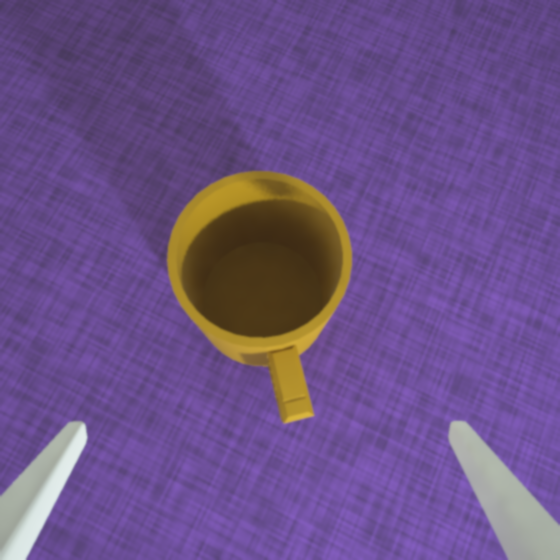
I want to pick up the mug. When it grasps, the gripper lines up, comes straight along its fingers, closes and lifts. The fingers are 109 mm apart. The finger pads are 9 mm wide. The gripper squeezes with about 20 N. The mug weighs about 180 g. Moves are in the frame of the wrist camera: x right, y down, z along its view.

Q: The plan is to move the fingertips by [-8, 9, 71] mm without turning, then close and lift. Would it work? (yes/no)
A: yes

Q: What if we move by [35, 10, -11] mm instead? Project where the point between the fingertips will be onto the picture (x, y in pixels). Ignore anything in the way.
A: [394, 480]

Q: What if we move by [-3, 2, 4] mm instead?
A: [259, 433]
